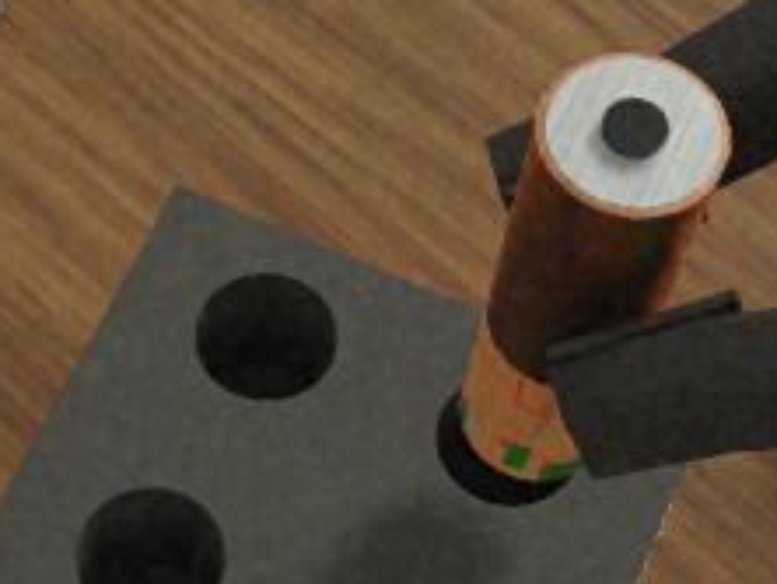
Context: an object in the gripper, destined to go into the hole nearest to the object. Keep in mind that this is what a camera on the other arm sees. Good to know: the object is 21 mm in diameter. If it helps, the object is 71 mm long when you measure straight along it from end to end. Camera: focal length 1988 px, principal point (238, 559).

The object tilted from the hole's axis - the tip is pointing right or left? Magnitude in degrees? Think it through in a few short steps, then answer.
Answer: Tip at (534, 413)
50 mm back along its center line: (599, 227)
If it were straight, that would be at (599, 227)
The difference has a component of 0.0 px left
At about 8.63 px/mm, that's 0.0 / 8.63 = 0.0 mm
Its top leans asin(0.0 / 50) = 0° that way
Answer: 0°

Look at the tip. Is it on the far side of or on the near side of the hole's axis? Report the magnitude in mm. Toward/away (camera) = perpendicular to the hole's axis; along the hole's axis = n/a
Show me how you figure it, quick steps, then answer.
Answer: Tip at (534, 413), hole at (508, 439)
Gap along the axis ≈ 12.5 mm
Pushed straight in, it lands at (521, 449)
Its miss has a component of 6.3 px to the near side
Scale that way ≈ 6.17 px/mm
Offset = 6.3 / 6.17 = 1.0 mm
Answer: 1.0 mm to the near side
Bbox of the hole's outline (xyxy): [435, 373, 581, 506]
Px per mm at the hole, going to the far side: 6.2
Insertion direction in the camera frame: [-0.01, 0.36, 0.93]
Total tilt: 0°
